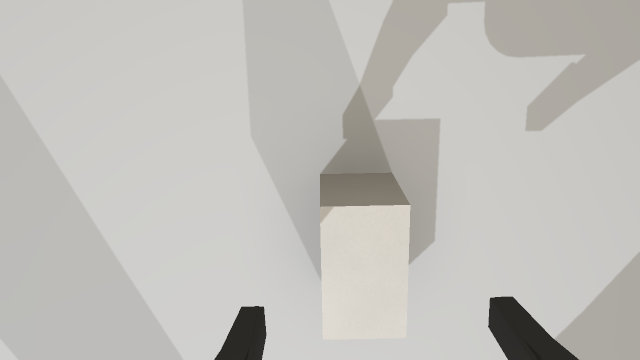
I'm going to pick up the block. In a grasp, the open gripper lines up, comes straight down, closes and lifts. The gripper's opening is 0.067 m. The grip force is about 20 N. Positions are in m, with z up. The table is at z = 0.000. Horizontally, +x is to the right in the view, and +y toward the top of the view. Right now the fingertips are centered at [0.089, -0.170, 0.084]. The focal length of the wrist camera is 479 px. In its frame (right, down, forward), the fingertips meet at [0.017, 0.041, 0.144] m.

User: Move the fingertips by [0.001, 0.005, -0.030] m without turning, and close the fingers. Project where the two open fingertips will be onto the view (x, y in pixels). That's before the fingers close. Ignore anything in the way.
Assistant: [278, 261] and [465, 254]

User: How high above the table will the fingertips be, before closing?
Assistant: 0.054 m

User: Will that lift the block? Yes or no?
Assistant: No

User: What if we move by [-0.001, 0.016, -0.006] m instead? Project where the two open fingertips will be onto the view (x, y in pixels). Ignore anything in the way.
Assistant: [261, 263] and [482, 255]
